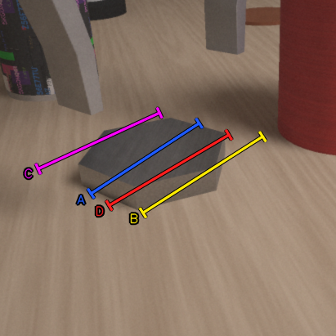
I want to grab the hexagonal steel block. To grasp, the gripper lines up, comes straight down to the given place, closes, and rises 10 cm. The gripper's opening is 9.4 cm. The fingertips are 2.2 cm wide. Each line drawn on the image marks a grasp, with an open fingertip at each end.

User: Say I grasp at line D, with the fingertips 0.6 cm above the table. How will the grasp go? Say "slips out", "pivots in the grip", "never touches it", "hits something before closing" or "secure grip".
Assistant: secure grip
